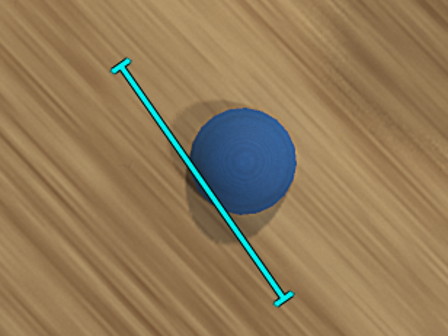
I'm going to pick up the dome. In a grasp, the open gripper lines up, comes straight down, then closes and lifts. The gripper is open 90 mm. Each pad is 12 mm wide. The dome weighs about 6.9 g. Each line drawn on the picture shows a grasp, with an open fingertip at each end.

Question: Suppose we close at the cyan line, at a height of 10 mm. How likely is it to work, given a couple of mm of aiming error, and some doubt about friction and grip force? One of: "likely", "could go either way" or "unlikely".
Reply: unlikely
